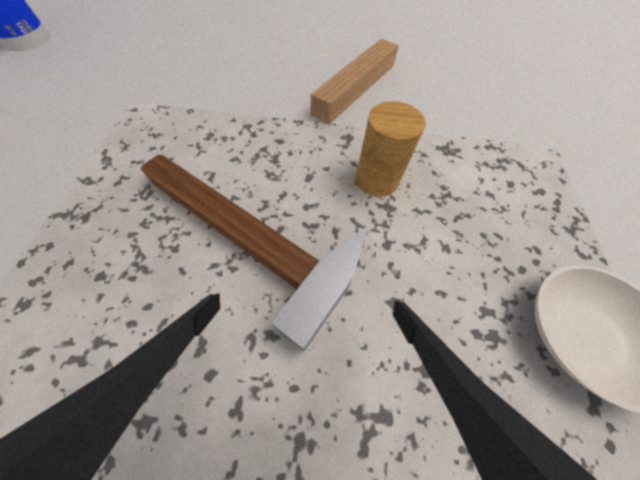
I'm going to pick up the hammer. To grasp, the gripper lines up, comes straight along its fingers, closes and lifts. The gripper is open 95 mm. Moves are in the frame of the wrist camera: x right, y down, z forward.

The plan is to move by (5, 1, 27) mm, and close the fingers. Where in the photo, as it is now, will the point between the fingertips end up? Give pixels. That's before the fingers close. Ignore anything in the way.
(316, 296)

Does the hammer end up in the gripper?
No.
